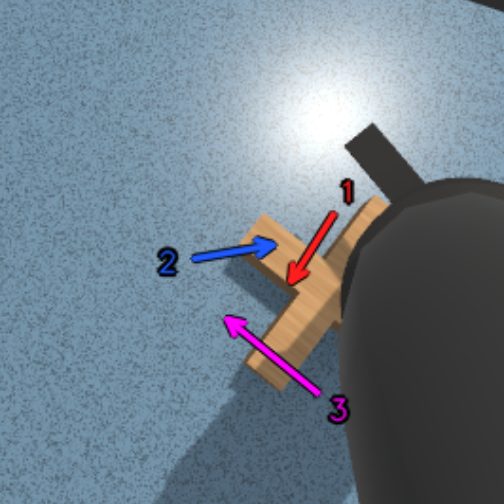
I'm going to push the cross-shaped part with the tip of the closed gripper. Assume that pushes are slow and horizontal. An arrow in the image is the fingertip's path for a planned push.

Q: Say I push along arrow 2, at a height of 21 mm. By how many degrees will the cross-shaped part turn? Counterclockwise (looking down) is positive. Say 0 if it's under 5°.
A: -15
